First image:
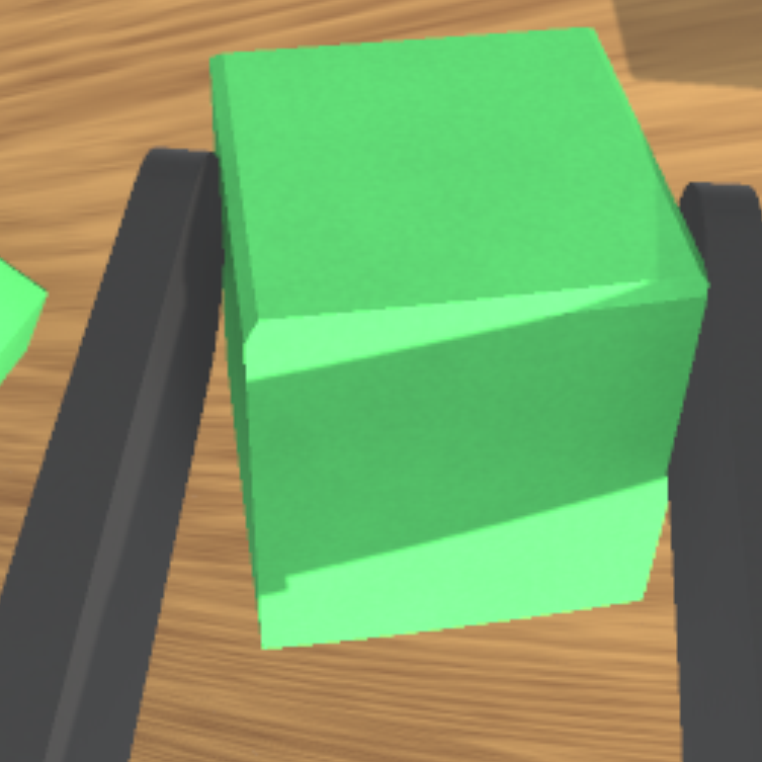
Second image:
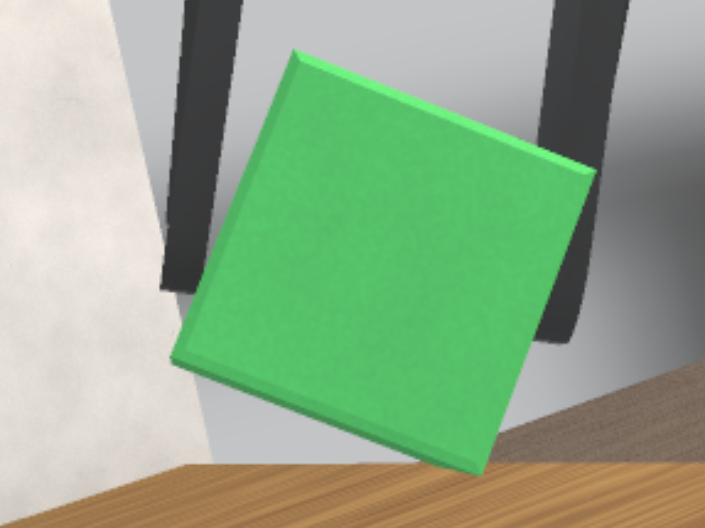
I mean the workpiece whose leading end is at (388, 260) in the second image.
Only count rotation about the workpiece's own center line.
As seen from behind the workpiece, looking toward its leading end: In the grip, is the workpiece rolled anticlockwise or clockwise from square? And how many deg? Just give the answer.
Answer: anticlockwise, 14°
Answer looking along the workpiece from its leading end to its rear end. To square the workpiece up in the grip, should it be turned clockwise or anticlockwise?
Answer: anticlockwise
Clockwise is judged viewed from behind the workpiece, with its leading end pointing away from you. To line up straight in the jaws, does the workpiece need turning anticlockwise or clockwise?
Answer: clockwise
